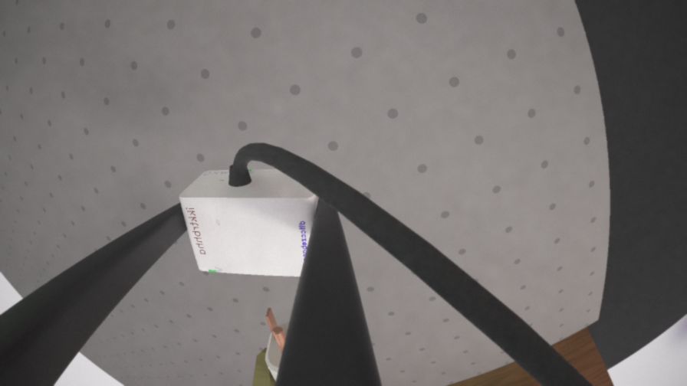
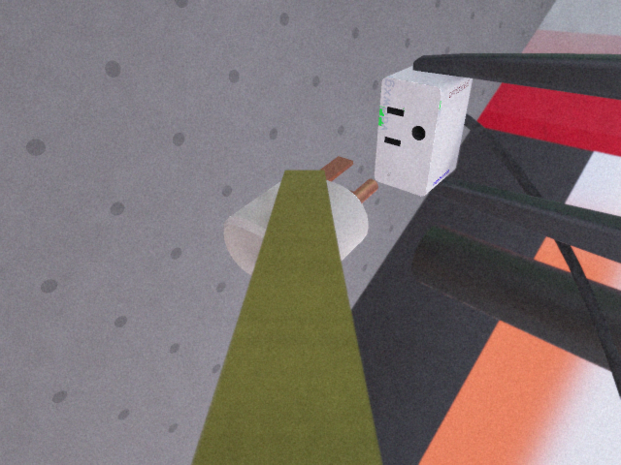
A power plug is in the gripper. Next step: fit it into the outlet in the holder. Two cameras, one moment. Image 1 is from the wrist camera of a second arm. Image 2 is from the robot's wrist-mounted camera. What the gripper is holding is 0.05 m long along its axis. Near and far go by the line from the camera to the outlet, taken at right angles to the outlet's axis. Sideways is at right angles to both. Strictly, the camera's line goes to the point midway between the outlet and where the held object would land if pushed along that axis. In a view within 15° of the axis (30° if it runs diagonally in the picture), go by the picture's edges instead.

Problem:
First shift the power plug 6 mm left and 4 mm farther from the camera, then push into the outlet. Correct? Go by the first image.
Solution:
Not yet. Swing the power plug's back end 6 degrees left, pivoting on its leading end. Then make that move, and slide it straight in.
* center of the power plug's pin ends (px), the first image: [279, 320]
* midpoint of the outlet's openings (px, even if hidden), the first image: [252, 253]
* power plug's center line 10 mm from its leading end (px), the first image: [284, 333]
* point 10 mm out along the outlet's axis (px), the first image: [256, 273]
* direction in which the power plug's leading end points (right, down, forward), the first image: [-0.11, -0.90, -0.42]
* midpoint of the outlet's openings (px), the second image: [405, 129]
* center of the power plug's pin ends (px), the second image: [358, 179]
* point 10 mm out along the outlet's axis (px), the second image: [392, 137]
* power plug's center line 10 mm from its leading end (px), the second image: [342, 192]
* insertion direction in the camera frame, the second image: [0.61, -0.43, 0.66]
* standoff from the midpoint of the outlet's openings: 36 mm
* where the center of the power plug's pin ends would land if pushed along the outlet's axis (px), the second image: [408, 146]
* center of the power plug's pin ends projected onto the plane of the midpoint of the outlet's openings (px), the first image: [267, 257]
